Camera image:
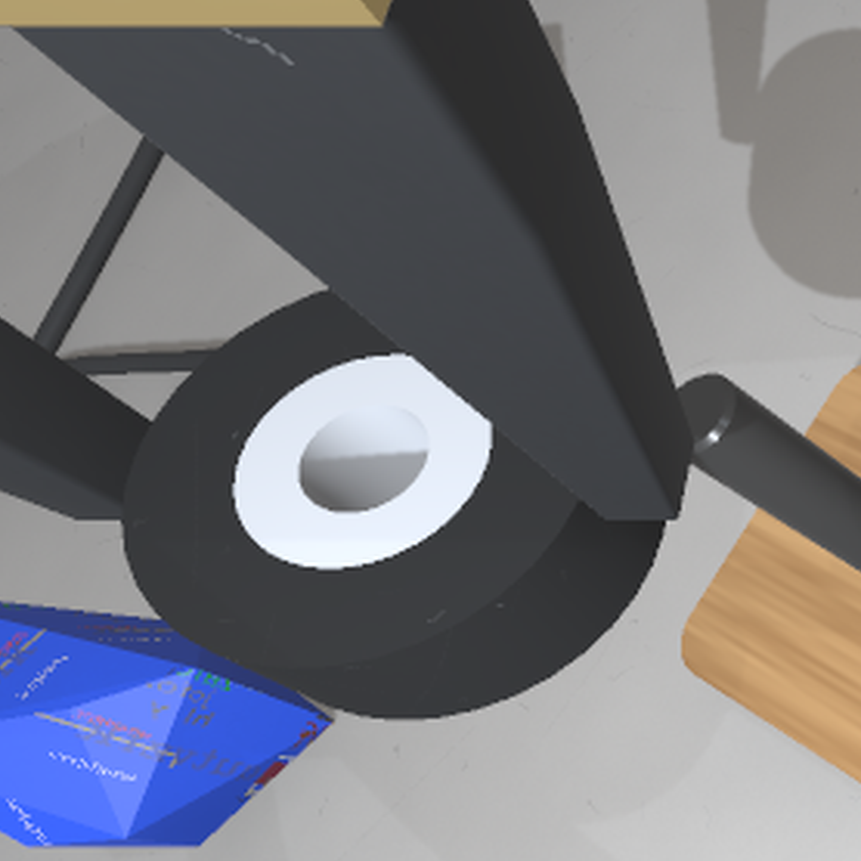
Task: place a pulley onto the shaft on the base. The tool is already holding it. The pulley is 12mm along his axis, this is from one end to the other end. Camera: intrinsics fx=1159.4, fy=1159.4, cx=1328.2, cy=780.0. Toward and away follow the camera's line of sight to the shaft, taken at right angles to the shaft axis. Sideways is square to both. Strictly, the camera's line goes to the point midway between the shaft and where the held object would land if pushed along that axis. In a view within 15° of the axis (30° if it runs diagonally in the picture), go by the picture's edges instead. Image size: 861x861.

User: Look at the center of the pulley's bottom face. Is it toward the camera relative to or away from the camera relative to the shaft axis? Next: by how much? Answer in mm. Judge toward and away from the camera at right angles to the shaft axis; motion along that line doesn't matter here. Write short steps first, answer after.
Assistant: Leading end at [463, 532], shaft at [693, 411]
Gap along the axis ≈ 7.3 mm
Pushed straight on, it lands at [537, 566]
Its miss has a component of 46.0 px away from the camera
Scale that way ≈ 6.77 px/mm
Offset = 46.0 / 6.77 = 6.8 mm
Answer: away, 6.8 mm
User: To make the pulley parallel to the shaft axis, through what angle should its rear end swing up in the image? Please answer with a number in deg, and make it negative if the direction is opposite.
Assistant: -11
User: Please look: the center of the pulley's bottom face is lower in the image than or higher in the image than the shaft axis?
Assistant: lower
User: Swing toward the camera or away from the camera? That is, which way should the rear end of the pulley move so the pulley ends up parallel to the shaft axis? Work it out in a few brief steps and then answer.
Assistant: If it were straight, the pulley would be seen about 60° from end-on
It's seen about 46° from end-on
Its rear end leans 60 - 46 = 14° toward the camera, so its leading end points away from the camera
Answer: away
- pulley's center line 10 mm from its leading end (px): [379, 469]
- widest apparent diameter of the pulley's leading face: 446 px
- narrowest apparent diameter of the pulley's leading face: 334 px
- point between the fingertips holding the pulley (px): [397, 484]
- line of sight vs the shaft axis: 56°
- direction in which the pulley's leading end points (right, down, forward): [0.00, 0.32, 0.95]
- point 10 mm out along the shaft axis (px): [602, 348]
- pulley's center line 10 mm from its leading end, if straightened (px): [346, 477]
